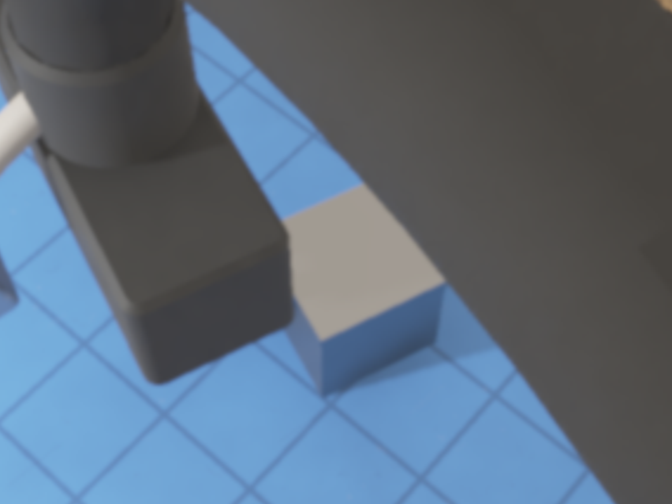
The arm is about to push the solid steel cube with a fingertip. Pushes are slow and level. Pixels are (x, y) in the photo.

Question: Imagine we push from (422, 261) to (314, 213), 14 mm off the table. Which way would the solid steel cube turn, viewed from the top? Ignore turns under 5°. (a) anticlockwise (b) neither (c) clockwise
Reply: a
